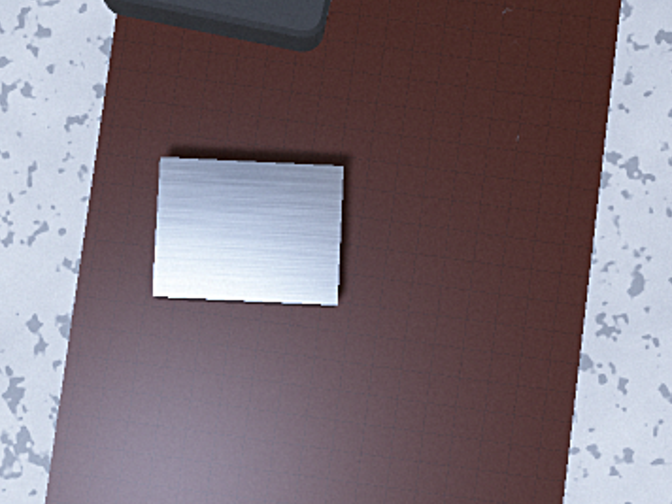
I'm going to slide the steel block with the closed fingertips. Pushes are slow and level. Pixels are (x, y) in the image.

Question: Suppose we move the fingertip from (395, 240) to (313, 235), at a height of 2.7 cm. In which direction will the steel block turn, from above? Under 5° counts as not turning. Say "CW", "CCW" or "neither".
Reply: neither
